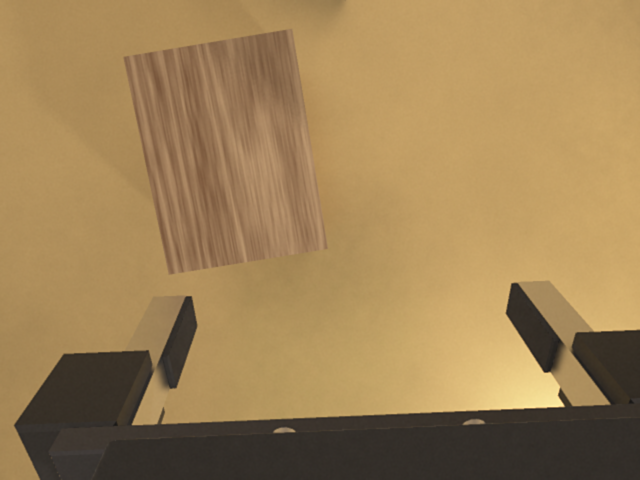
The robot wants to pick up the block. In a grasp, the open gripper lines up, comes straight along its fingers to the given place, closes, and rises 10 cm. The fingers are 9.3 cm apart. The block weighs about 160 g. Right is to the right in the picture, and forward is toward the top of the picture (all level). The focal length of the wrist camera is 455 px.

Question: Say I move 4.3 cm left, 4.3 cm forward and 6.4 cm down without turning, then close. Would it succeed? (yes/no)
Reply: yes

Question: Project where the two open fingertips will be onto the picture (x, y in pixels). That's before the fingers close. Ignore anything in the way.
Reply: (128, 168) and (348, 160)

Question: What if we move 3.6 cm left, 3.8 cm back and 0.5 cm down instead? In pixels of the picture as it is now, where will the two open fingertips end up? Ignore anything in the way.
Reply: (87, 424) and (381, 411)

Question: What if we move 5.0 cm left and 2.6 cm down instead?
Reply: (72, 290) and (336, 279)

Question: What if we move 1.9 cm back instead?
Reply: (197, 371) and (504, 358)

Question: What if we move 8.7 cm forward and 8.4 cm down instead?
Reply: (236, 74) and (439, 67)
